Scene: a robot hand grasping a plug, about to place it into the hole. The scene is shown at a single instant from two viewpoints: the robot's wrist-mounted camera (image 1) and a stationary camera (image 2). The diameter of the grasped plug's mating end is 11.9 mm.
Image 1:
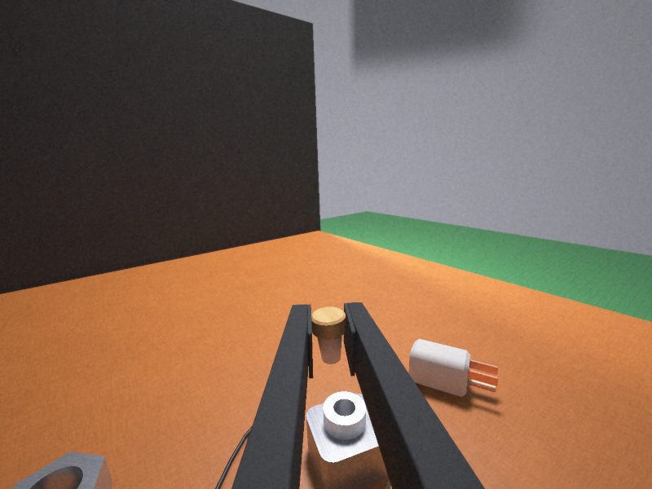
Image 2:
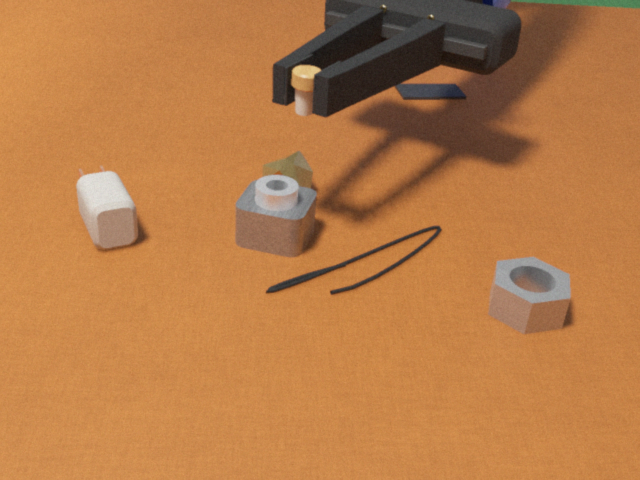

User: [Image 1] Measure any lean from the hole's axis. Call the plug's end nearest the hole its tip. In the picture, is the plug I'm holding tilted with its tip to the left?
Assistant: No
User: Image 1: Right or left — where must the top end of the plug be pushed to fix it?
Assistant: It must be pushed to the right.
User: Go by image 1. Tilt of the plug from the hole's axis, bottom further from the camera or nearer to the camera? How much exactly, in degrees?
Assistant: 0°
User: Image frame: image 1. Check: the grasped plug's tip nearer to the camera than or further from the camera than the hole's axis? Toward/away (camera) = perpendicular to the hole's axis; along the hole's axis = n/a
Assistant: Nearer
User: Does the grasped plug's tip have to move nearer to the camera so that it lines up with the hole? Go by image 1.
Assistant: No
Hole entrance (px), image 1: (344, 407)
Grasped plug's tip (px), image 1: (331, 358)
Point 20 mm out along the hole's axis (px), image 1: (343, 378)
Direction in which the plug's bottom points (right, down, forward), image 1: [0.07, 0.96, 0.27]
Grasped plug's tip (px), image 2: (304, 112)
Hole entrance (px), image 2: (277, 185)
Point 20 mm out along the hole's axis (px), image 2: (278, 153)
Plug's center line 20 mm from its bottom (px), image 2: (307, 78)
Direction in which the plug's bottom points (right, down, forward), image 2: [-0.10, 0.83, 0.55]
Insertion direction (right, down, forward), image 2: [-0.07, 0.84, 0.54]
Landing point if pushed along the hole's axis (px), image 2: (299, 180)
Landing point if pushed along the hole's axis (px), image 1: (333, 426)
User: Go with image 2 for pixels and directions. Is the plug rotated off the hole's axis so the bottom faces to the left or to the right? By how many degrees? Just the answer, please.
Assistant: Left, 2°
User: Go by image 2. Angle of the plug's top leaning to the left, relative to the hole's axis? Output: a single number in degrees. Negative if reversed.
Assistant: -2
